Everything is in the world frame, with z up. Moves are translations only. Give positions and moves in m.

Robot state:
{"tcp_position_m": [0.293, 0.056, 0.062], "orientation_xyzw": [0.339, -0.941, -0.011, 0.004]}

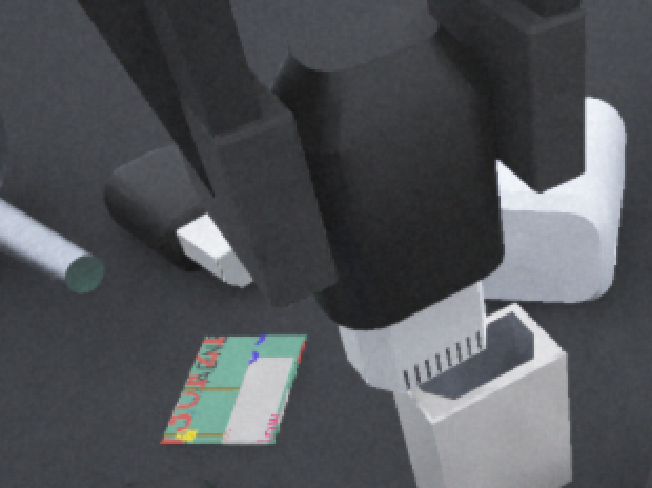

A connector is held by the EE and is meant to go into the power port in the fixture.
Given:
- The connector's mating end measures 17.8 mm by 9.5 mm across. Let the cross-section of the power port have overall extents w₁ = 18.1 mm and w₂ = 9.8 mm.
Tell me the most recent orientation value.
[0.339, -0.941, -0.011, 0.004]
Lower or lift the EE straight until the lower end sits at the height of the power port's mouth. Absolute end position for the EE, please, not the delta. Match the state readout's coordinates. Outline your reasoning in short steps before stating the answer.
Now at [0.293, 0.056, 0.062]
Move by [0.000, 0.000, -0.005]
x: 0.293 + 0.000 = 0.293
y: 0.056 + 0.000 = 0.056
z: 0.062 - 0.005 = 0.057
Answer: [0.293, 0.056, 0.057]
